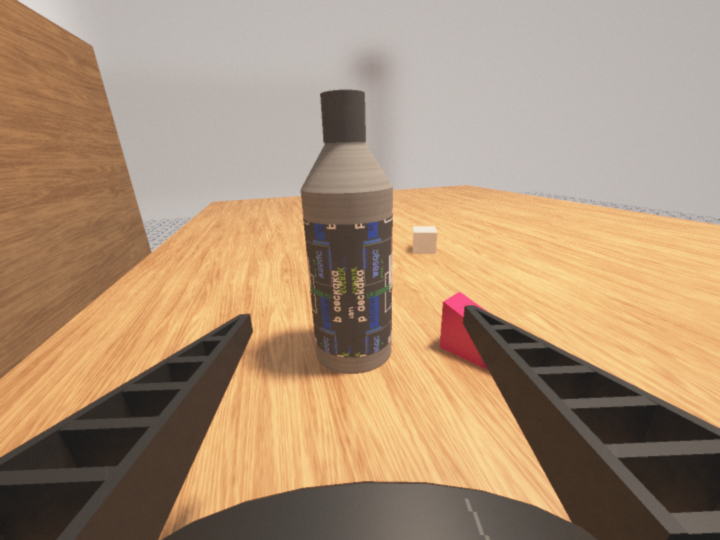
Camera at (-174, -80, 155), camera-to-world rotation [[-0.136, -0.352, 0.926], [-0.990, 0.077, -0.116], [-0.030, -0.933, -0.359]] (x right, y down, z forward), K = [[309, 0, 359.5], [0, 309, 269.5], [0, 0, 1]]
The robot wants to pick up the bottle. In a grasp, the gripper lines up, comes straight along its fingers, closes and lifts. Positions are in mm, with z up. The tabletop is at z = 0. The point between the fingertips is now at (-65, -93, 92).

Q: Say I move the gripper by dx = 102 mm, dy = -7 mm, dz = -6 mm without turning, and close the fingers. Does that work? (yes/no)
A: yes

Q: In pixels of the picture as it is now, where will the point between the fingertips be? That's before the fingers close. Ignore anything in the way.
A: (348, 255)

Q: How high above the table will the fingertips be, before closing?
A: 86 mm

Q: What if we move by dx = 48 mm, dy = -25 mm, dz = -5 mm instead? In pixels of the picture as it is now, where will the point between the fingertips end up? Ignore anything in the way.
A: (390, 280)

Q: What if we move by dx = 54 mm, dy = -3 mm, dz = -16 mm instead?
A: (352, 296)

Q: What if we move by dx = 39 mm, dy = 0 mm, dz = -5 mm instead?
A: (348, 290)

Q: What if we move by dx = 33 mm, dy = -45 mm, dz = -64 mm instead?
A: (428, 377)

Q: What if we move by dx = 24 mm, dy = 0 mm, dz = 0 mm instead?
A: (351, 293)

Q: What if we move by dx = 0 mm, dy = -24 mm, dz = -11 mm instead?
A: (414, 334)

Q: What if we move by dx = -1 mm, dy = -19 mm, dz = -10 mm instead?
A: (404, 336)

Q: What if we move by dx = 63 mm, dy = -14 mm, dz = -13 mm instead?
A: (368, 283)
